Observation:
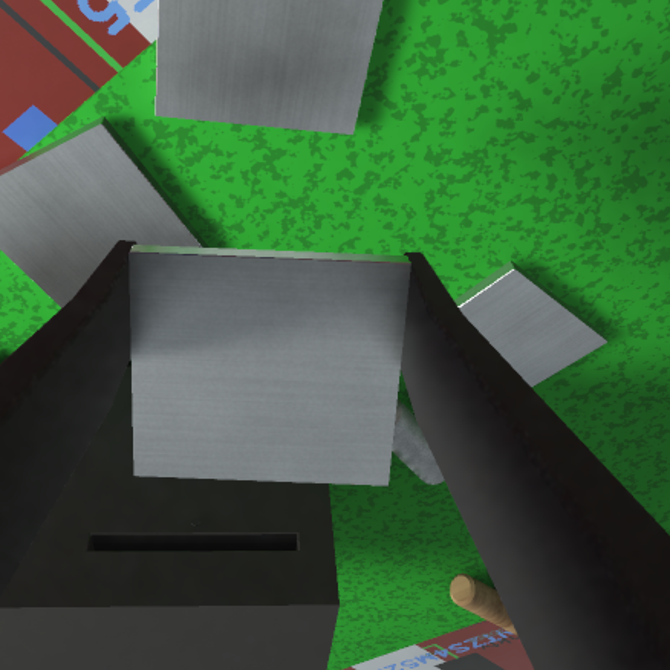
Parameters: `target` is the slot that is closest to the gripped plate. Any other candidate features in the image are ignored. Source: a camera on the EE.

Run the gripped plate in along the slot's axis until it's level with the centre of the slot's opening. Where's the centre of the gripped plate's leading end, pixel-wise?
(257, 574)

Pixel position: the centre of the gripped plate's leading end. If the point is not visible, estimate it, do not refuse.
(261, 475)

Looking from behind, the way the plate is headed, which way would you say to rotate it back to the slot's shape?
Counterclockwise.

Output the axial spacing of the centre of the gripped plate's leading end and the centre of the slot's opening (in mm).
45 mm

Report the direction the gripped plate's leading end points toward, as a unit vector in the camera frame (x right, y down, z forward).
[-0.04, 0.96, 0.29]

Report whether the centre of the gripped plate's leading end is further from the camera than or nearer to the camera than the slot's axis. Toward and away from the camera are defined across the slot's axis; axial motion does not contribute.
nearer

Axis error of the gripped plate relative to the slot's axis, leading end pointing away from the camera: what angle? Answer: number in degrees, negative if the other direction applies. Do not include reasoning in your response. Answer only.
-20

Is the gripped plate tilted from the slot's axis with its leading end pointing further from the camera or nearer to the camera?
nearer

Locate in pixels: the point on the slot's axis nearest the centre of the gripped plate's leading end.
(187, 441)

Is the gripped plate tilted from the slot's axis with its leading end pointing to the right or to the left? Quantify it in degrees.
left, 2°

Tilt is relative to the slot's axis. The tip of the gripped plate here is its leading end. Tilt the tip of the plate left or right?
Right

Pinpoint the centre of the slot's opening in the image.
(194, 542)

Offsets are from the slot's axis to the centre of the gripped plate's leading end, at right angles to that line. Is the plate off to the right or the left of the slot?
It's off to the right.
